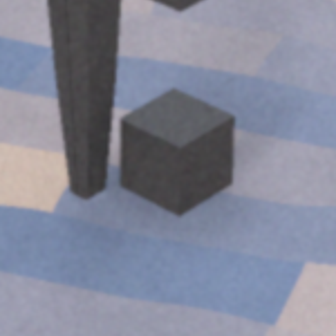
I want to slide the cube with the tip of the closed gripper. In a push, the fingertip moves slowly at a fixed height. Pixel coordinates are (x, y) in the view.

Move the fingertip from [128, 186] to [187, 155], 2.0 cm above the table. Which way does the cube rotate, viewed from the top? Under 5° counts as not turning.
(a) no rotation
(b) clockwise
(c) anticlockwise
c
